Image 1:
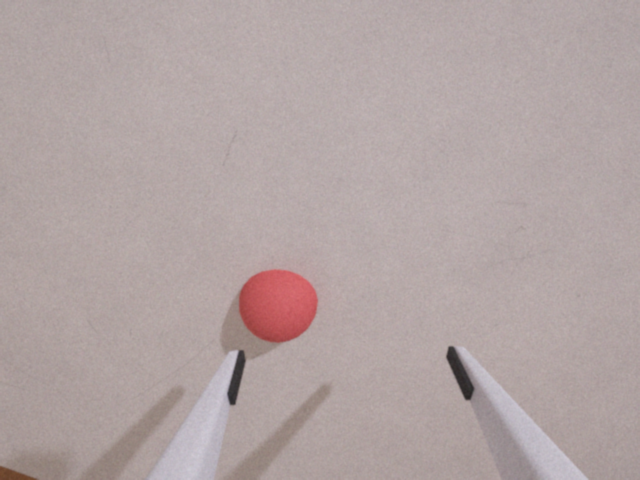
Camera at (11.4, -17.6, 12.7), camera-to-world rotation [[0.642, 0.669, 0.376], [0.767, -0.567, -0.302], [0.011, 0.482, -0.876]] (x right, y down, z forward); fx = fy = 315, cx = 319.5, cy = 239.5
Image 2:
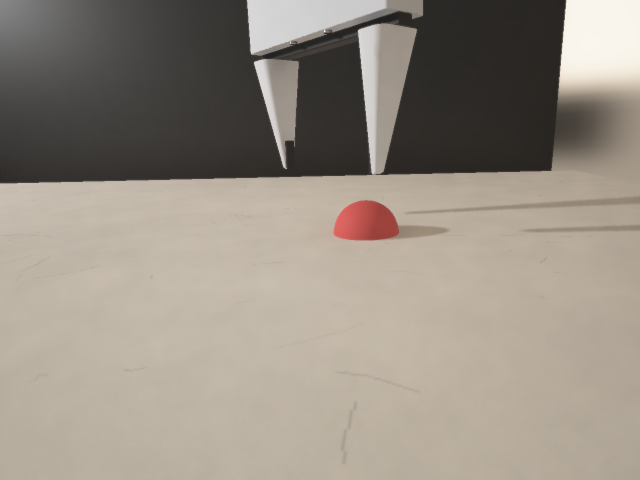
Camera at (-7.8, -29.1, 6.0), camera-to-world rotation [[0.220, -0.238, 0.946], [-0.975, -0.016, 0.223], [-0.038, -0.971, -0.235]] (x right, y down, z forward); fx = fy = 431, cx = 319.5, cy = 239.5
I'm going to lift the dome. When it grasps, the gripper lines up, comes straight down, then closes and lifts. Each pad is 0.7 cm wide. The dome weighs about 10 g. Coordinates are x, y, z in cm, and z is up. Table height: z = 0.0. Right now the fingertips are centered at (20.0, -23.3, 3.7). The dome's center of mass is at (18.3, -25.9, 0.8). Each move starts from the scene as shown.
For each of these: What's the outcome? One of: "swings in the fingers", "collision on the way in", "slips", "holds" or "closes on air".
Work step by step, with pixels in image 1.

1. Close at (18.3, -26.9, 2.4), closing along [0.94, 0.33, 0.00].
Open fingertips: (170, 312) and (334, 376)
Their height above the table: 2.4 cm
Way in: clear.
Between the pads: nothing. They close 0.5 cm short of it.
Answer: closes on air

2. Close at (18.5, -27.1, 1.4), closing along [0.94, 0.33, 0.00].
Open fingertips: (181, 302) and (333, 363)
Their height above the table: 1.4 cm
Way in: clear.
The fingers overlap it by 0.4 cm from their tips.
They meet a corner or a slope.
That's too steep for friction to hold.
Answer: slips
